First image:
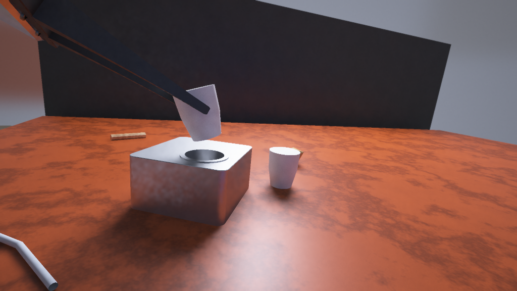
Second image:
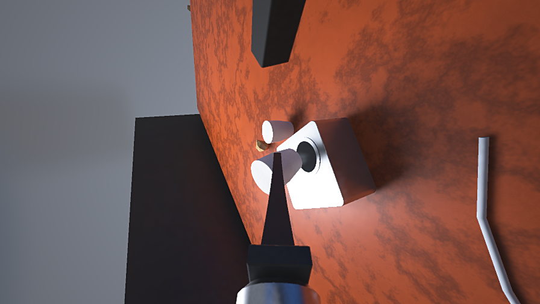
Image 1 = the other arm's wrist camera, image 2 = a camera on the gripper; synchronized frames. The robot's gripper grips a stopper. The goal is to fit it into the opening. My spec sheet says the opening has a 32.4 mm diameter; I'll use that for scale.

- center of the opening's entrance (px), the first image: [204, 154]
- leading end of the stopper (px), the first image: [207, 136]
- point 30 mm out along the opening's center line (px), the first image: [206, 118]
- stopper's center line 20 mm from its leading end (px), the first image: [200, 113]
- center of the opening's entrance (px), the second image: [305, 156]
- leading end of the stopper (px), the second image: [292, 159]
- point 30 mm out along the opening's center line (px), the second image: [280, 162]
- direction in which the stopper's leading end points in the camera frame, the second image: [0.71, -0.38, 0.59]
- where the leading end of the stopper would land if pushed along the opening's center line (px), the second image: [304, 156]
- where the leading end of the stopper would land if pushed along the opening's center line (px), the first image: [206, 153]

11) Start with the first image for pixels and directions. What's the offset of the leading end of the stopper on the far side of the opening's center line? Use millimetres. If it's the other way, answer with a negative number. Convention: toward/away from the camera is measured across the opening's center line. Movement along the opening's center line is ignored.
2

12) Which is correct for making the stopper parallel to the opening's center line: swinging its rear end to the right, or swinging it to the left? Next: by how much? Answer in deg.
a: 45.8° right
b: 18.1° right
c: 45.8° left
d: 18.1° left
b

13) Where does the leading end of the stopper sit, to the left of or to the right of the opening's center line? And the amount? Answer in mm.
1 mm right

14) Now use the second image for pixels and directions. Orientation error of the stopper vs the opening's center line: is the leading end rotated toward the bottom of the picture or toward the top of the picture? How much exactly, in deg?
15.4° up

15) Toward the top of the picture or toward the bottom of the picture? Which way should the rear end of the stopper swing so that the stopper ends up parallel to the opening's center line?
up
